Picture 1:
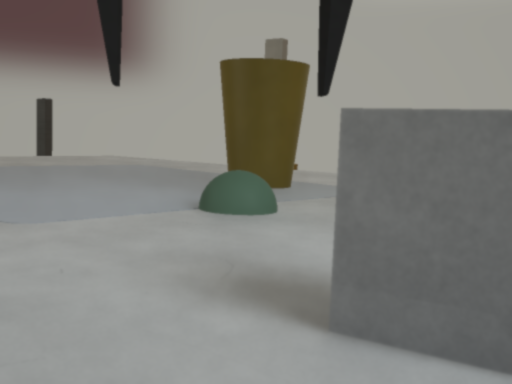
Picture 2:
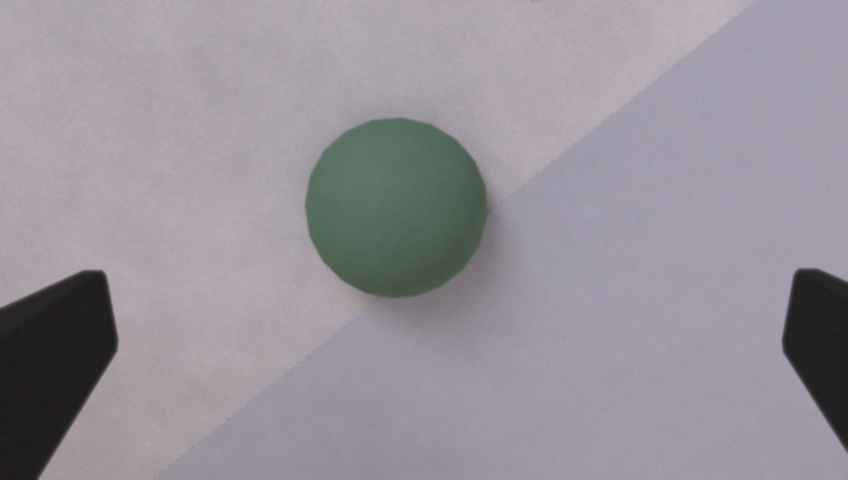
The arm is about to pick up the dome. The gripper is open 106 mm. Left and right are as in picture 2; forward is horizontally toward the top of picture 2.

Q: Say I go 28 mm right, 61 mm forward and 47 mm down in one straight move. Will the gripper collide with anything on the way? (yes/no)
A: no
